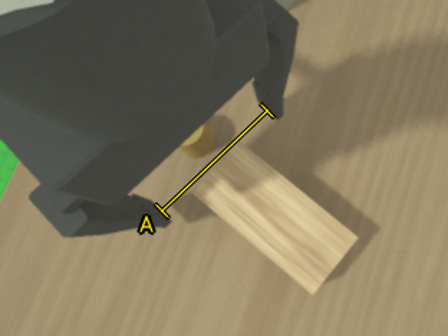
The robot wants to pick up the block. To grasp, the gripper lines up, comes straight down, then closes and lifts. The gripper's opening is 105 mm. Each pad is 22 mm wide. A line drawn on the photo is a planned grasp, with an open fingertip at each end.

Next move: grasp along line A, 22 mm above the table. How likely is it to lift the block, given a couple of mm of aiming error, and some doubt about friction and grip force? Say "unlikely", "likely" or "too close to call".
unlikely
